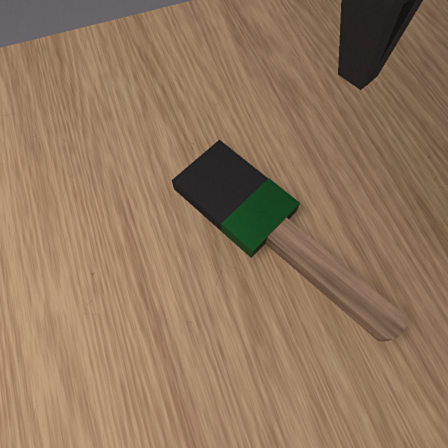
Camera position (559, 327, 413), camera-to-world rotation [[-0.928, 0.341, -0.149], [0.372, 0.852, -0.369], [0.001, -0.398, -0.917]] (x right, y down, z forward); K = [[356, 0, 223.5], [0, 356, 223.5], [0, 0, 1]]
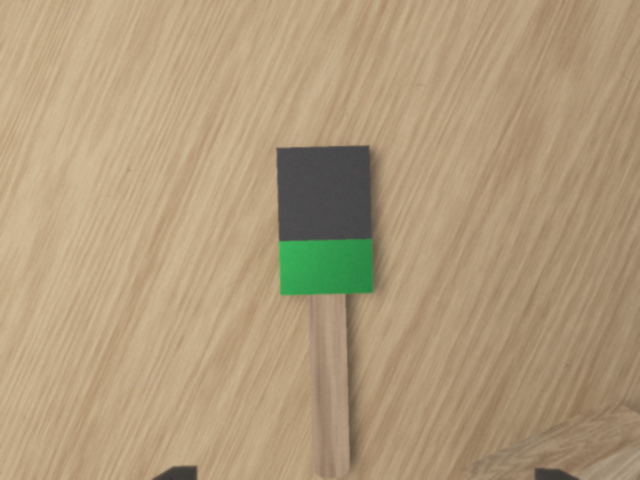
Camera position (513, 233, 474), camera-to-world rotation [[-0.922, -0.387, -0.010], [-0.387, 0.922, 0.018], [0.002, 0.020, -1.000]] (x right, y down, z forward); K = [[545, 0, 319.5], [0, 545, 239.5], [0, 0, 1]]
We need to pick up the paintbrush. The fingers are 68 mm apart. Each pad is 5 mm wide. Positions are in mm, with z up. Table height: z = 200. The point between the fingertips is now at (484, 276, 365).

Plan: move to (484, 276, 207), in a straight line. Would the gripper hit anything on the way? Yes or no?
No
